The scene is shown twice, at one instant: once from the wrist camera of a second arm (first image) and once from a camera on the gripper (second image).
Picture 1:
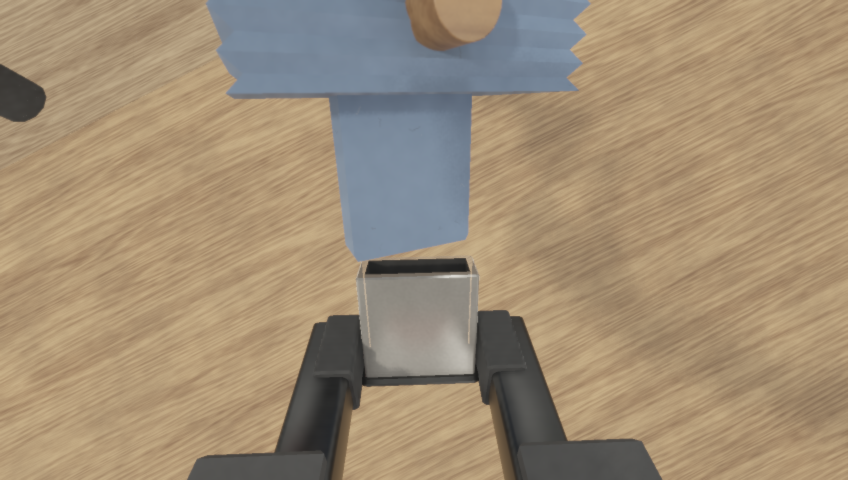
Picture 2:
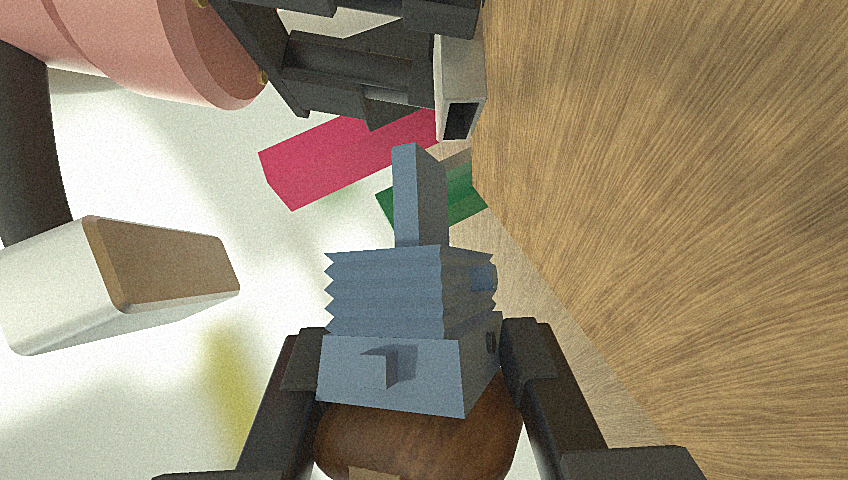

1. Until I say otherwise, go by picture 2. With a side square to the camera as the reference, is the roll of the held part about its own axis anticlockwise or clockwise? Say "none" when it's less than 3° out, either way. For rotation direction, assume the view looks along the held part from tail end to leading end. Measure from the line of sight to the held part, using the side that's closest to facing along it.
Anticlockwise
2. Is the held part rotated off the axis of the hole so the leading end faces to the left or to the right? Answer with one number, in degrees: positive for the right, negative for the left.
0
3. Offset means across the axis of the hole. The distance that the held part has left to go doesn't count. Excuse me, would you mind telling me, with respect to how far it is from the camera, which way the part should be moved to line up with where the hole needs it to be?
Farther from the camera
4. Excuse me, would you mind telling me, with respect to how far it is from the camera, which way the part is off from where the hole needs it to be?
Too near the camera
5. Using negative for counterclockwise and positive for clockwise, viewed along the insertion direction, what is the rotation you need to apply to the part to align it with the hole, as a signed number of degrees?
+24°
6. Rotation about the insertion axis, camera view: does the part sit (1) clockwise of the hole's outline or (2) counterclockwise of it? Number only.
2
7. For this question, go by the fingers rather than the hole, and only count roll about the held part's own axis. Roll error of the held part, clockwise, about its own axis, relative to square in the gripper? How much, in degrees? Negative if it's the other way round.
-24
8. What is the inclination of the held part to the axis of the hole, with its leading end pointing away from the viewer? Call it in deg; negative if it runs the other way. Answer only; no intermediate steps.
0
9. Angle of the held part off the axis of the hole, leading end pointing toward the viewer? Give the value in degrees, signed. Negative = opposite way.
0
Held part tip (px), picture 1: (408, 244)
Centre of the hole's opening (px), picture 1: (417, 265)
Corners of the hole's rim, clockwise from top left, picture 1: (368, 260), (465, 257), (470, 271), (364, 274)
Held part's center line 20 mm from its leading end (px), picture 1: (404, 138)
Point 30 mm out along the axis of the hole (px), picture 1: (413, 133)
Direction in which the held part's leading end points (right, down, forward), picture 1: [0.02, 0.93, 0.37]
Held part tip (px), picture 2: (421, 157)
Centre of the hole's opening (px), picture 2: (458, 123)
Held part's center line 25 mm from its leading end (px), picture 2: (425, 246)
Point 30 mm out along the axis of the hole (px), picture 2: (464, 227)
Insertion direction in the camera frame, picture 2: [-0.04, -0.99, 0.09]
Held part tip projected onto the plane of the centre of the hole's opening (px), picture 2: (419, 122)
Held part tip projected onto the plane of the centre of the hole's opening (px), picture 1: (410, 290)
